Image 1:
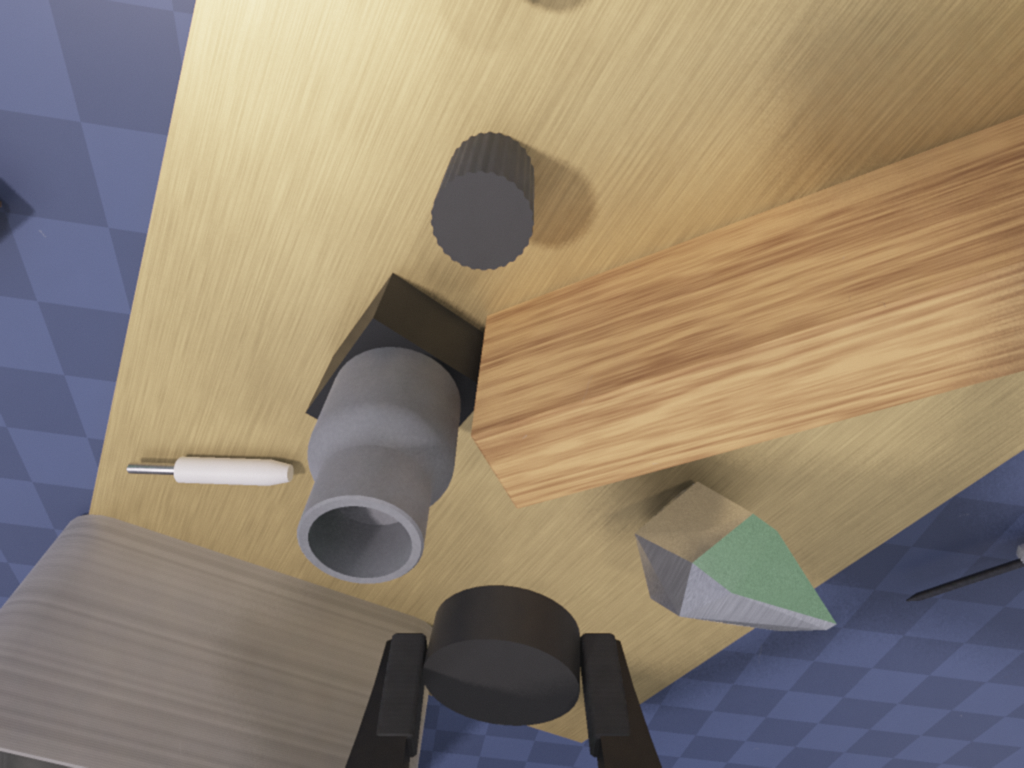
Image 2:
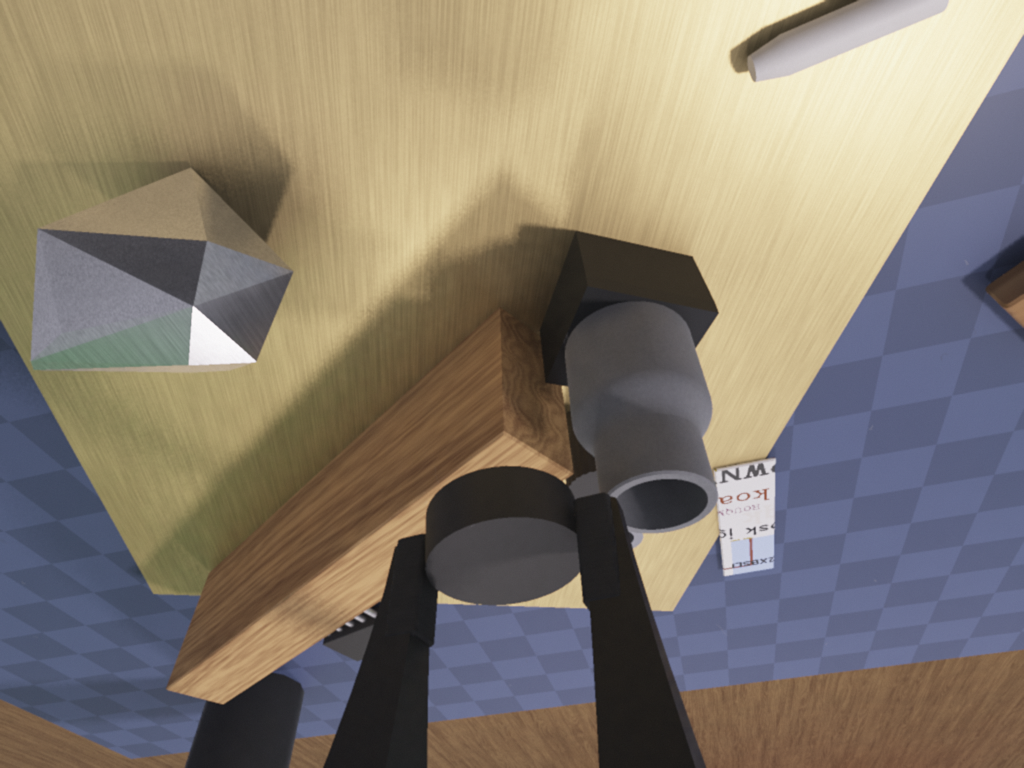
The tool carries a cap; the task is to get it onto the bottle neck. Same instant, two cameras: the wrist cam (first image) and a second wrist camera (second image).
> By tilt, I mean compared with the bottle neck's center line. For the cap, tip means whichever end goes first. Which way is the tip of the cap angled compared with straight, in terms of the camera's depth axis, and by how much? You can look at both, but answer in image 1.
Toward the camera, 3°
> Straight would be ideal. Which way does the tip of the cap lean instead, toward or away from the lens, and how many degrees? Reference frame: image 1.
Toward the lens, 3°
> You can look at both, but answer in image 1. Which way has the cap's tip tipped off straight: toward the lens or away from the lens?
Toward the lens, by 3°.
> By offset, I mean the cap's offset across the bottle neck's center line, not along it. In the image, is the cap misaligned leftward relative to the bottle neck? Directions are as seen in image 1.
No
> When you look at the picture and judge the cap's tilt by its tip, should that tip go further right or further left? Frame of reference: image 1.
The tip should go further left.
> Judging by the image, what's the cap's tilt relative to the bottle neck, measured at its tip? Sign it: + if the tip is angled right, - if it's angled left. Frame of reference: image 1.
6°
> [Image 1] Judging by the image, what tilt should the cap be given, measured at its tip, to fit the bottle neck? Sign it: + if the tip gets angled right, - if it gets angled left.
-6°
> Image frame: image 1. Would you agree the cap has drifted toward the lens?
No
